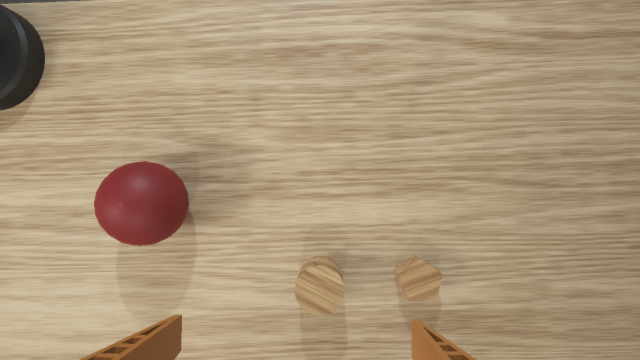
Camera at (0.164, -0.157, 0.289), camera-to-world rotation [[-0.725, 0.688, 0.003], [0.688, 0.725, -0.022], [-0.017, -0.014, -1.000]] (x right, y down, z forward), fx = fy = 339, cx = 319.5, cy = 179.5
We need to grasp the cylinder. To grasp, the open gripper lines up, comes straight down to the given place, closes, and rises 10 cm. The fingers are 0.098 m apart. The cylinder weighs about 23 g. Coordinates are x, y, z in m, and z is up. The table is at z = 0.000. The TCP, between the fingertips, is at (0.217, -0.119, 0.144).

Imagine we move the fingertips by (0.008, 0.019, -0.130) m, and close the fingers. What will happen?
It's held firmly, and lifts cleanly.

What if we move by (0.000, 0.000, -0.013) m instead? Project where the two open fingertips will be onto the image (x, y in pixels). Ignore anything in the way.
(193, 320) and (404, 325)

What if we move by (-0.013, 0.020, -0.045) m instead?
(256, 308) and (432, 311)

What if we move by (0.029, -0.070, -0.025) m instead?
(66, 248) and (259, 251)

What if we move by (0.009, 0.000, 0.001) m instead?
(165, 348) and (395, 353)

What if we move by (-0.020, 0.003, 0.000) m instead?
(220, 305) and (450, 310)

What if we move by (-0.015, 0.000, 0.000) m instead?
(206, 308) and (437, 313)
